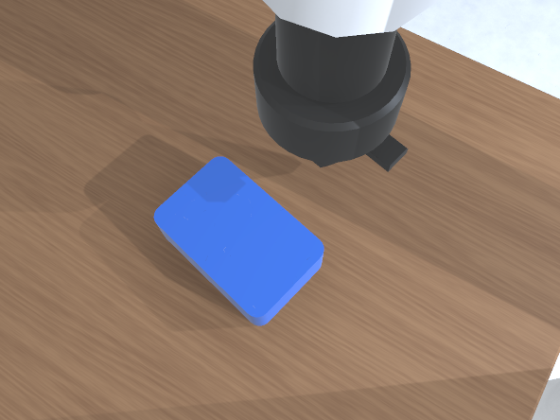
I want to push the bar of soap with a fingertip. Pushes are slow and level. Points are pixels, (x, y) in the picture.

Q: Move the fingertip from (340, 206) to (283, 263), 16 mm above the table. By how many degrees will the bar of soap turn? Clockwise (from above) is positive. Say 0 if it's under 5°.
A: 22
